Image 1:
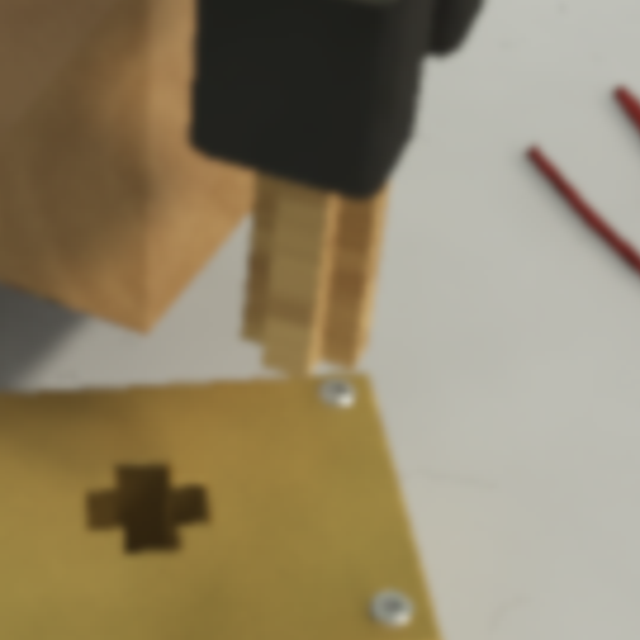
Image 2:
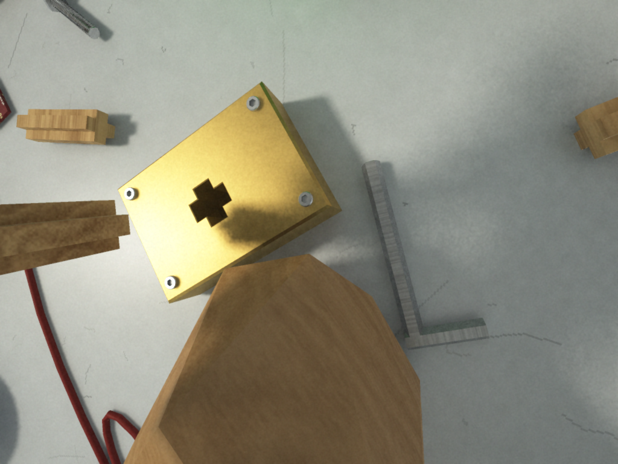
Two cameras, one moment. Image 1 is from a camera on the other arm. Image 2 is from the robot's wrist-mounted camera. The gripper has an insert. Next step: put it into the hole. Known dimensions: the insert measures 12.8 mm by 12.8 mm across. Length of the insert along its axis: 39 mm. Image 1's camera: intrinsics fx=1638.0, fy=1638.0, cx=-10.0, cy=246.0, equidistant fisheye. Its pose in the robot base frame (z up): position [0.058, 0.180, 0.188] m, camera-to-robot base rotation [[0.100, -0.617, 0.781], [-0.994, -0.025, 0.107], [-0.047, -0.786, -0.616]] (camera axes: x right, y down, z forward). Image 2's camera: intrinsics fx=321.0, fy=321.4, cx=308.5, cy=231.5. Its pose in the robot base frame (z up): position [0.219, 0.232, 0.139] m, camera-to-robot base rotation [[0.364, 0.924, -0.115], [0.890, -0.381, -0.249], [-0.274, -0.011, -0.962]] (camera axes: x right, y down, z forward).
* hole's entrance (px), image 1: (147, 505)
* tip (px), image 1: (304, 343)
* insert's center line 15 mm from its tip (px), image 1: (318, 220)
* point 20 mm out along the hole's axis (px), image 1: (150, 378)
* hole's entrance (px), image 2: (209, 202)
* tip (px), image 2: (109, 224)
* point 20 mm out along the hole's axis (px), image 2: (166, 195)
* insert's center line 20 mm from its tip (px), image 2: (26, 235)
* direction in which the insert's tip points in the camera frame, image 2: [0.25, -0.13, 0.96]
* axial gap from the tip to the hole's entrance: 24.1 mm
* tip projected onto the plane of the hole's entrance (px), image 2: (171, 227)
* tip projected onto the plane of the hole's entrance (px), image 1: (287, 498)
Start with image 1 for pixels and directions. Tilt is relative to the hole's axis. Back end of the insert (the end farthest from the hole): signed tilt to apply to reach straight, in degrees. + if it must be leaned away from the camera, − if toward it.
-8°
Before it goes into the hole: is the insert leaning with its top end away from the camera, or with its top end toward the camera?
away
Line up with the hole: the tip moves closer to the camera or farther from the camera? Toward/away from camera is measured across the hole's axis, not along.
closer
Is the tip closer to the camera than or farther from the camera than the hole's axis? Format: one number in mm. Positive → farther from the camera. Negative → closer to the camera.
2.6
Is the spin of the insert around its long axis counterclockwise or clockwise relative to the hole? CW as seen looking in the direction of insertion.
clockwise
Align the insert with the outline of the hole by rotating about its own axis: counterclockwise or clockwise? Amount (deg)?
counterclockwise, 30°
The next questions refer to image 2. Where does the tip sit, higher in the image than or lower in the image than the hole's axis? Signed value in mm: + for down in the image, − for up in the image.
9.2
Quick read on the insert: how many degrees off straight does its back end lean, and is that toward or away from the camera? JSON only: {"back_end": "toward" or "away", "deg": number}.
{"back_end": "toward", "deg": 2}
